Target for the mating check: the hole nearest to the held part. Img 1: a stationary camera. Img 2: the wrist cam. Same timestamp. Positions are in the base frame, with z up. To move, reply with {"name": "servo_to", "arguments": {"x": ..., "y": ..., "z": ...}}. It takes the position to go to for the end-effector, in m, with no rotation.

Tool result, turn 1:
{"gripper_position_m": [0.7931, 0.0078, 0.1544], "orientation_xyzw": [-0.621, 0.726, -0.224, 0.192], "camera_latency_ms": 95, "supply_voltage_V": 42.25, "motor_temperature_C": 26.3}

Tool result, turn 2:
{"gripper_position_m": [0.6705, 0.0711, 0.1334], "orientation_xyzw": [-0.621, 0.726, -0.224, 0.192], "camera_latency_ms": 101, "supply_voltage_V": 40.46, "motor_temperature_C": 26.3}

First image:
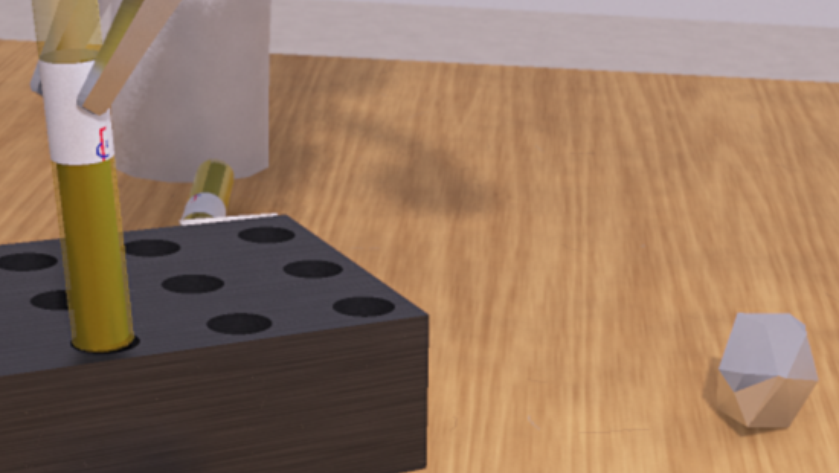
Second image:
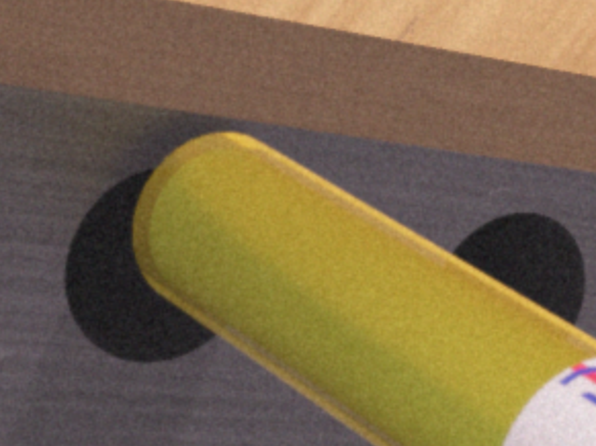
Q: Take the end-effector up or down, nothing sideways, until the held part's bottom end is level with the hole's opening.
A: {"name": "servo_to", "arguments": {"x": 0.6705, "y": 0.0711, "z": 0.1310}}

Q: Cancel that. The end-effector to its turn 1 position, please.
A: {"name": "servo_to", "arguments": {"x": 0.7931, "y": 0.0078, "z": 0.1544}}
